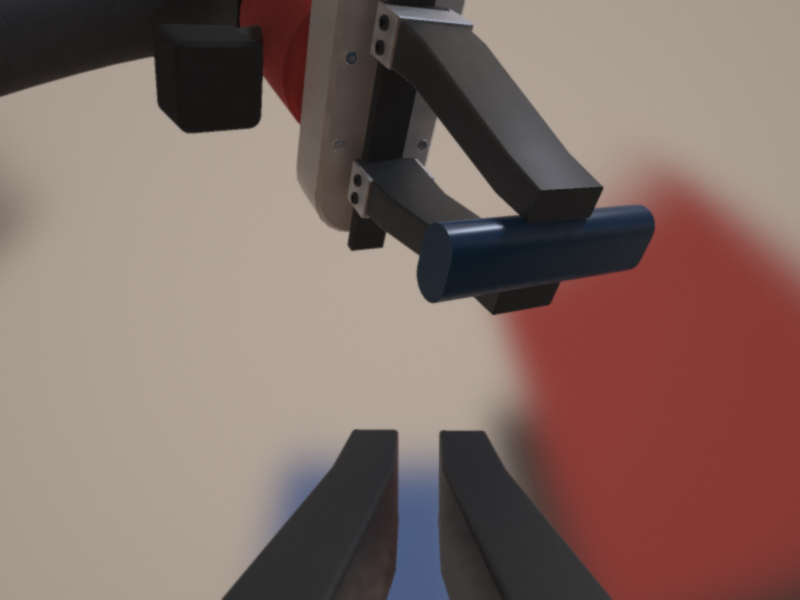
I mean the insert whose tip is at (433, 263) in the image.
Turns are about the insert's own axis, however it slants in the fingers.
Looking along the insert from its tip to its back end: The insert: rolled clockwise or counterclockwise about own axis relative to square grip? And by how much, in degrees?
Counterclockwise, 3 degrees
